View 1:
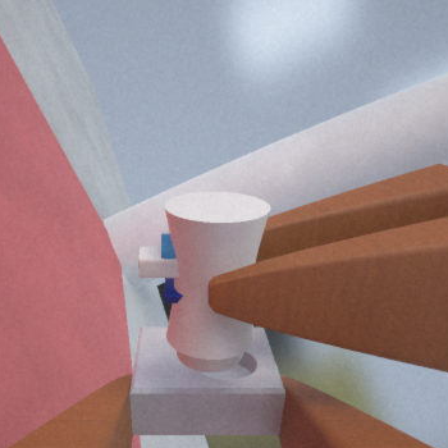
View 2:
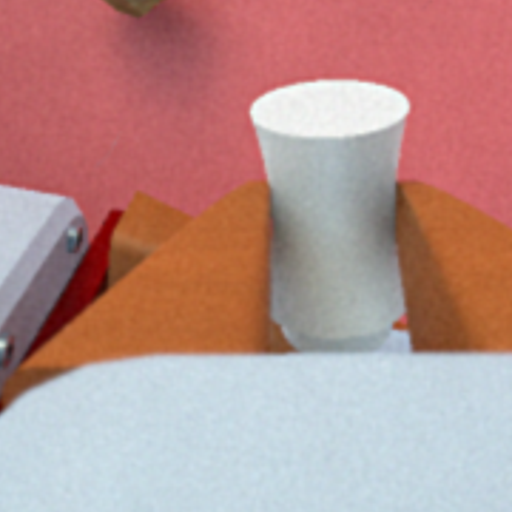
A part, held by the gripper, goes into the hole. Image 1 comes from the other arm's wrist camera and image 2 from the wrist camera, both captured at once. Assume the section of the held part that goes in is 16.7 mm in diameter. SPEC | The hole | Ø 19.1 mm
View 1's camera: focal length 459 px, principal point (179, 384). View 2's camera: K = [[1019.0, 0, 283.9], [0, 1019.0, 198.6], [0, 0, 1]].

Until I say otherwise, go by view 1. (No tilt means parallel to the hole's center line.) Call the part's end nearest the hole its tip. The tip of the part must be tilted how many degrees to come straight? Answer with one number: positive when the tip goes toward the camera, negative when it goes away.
+3°
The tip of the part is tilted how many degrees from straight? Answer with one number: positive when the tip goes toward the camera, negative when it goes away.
-3°
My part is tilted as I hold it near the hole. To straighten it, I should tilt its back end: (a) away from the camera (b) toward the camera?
a
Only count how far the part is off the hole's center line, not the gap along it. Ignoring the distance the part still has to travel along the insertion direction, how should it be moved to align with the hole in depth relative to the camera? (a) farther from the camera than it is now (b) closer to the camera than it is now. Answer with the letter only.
a
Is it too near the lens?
Yes
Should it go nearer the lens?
No
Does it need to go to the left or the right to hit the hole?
right
